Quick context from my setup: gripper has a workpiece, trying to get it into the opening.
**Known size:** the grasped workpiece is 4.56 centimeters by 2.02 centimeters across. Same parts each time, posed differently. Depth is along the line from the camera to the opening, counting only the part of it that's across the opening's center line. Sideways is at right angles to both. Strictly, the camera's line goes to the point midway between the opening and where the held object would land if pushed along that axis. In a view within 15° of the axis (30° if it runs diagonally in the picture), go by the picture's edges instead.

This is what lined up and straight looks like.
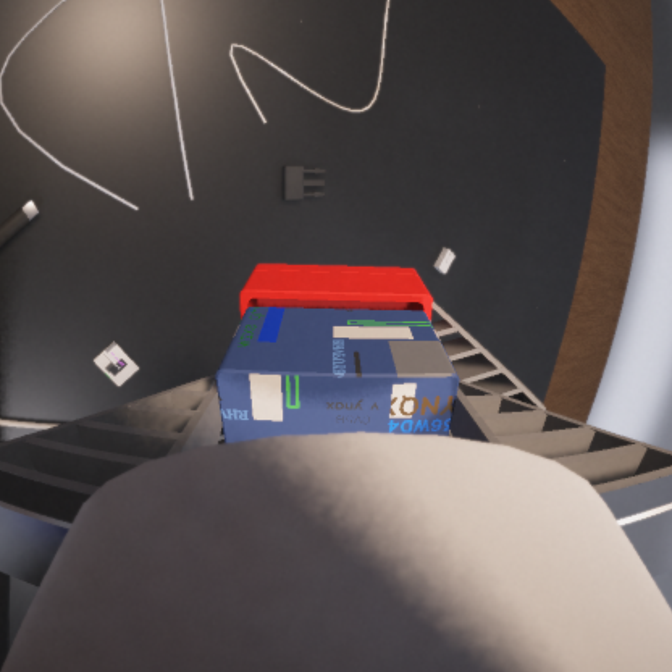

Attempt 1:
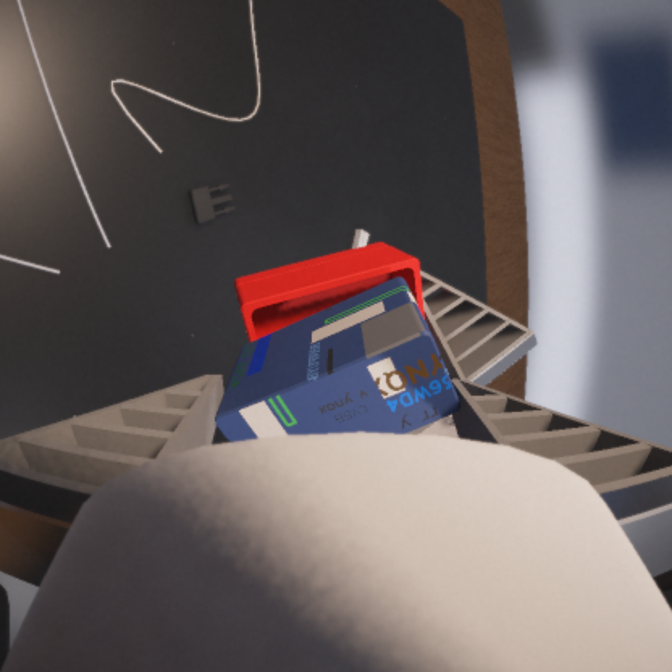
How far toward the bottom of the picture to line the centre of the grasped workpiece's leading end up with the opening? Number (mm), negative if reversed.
-2.7
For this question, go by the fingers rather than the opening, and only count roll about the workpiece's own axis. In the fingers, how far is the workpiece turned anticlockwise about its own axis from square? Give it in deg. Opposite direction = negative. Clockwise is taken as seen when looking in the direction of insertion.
27
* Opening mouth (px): (341, 322)
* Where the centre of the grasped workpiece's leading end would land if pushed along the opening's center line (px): (326, 333)

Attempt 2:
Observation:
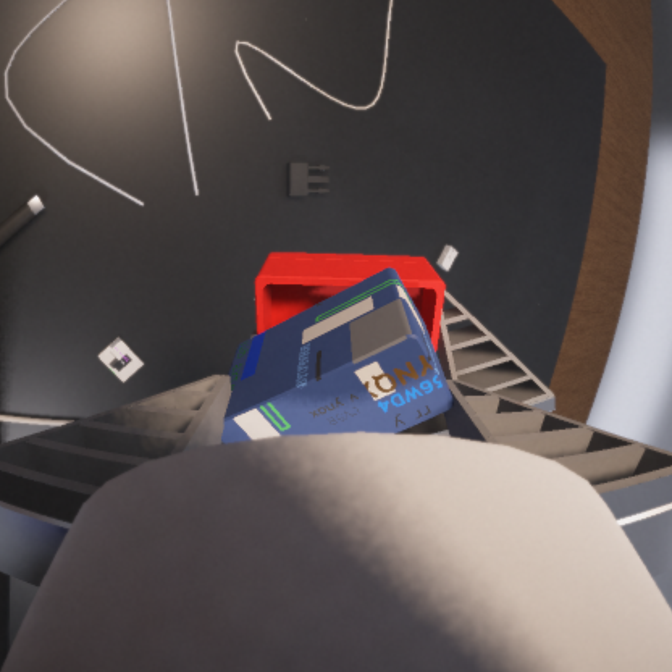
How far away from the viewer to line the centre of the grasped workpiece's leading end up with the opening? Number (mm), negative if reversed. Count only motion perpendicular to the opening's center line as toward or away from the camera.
-0.7
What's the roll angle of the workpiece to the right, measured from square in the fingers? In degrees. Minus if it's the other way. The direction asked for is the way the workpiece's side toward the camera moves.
-32
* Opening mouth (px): (349, 322)
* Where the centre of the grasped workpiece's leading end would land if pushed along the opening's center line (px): (329, 325)

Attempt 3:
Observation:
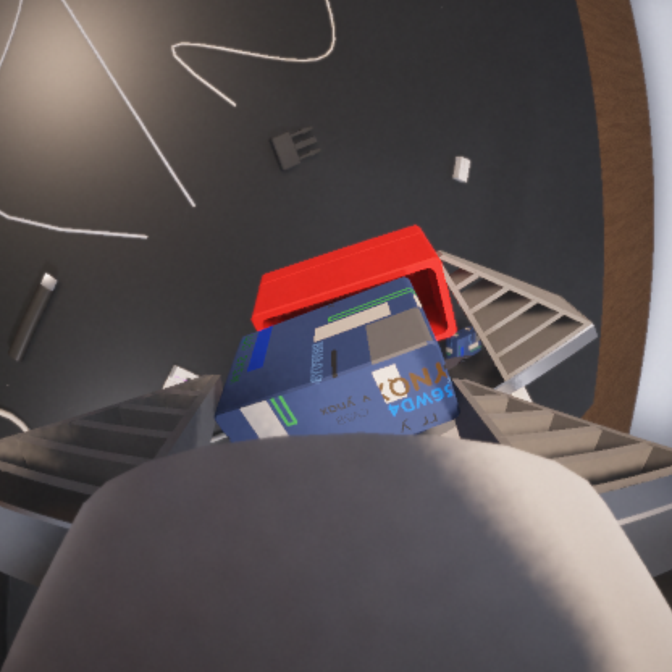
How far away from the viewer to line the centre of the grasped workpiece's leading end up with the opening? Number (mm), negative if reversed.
-1.0
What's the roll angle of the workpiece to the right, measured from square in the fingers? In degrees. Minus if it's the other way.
-24
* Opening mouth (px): (357, 327)
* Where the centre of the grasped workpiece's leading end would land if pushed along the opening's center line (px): (334, 332)

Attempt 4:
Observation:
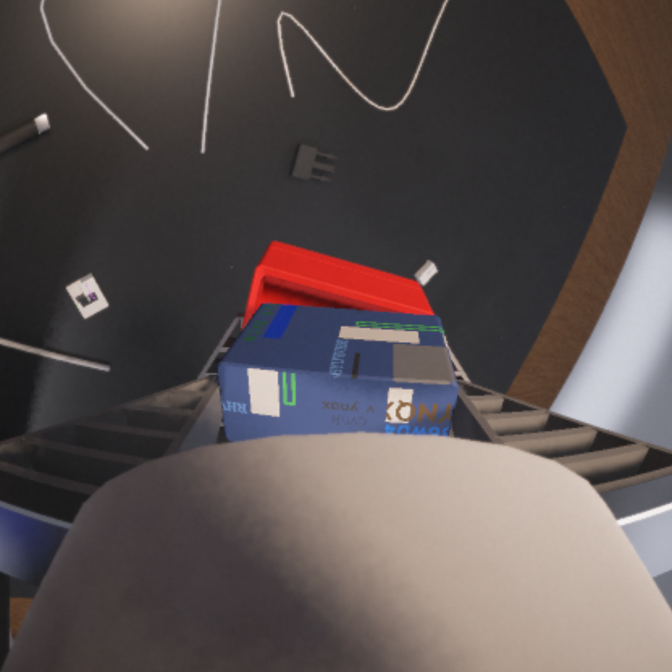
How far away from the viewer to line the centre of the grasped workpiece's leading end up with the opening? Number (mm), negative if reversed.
0.4
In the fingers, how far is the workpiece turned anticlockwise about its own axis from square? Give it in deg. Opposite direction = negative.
0
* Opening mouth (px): (335, 330)
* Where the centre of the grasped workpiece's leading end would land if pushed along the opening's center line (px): (346, 328)

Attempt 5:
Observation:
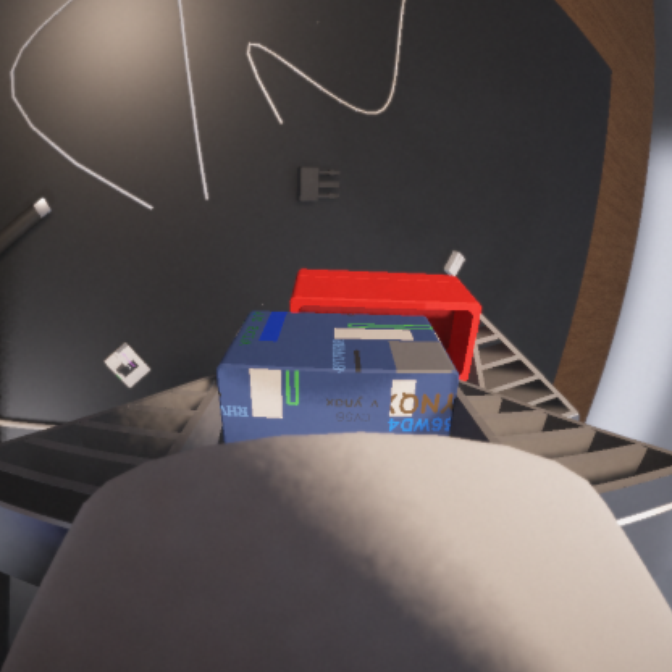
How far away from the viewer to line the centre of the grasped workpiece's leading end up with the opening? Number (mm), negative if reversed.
1.9
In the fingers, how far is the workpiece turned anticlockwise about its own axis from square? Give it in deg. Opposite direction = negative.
0
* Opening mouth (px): (385, 344)
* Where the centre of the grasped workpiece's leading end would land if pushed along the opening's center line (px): (336, 344)

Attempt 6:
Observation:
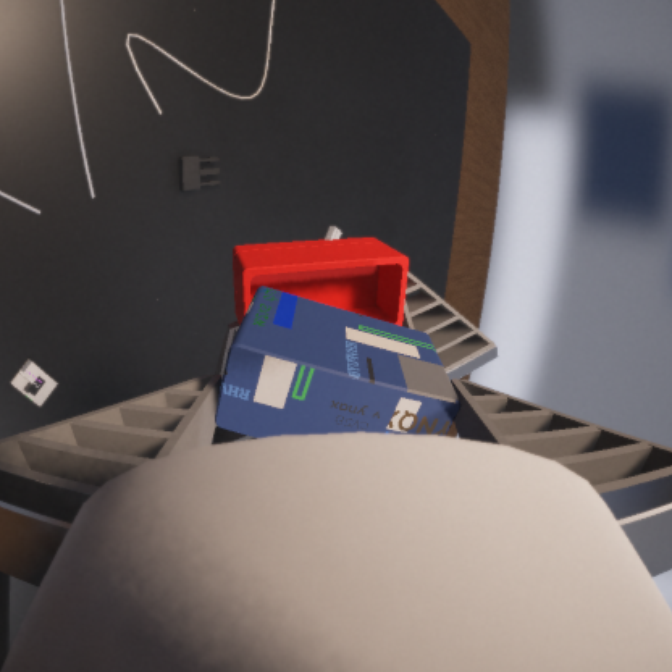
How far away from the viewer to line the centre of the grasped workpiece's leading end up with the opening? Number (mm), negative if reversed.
-0.2
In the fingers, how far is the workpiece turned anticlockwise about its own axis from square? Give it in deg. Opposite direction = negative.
-16
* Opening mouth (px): (330, 302)
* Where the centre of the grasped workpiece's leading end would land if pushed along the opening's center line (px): (314, 316)

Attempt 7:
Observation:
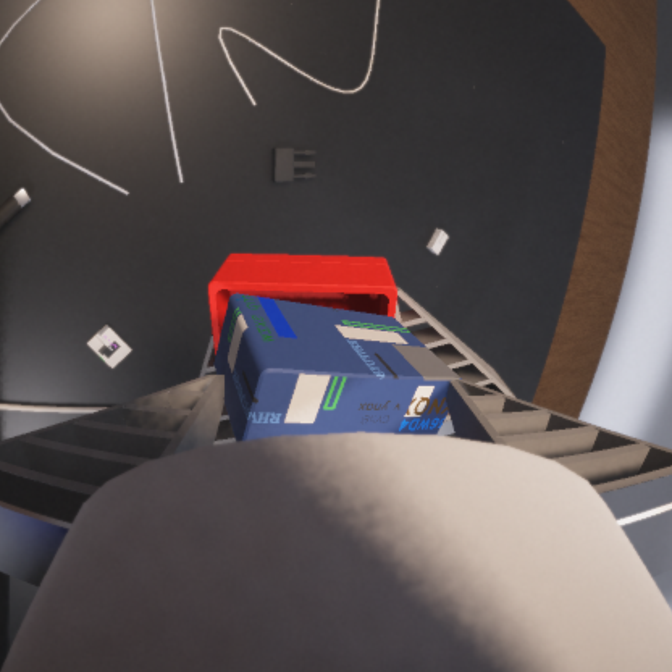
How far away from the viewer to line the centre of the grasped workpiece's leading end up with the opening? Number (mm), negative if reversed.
1.0
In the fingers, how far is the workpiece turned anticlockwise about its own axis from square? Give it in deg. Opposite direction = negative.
-18
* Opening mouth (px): (301, 327)
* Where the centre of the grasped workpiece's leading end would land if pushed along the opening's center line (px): (311, 324)
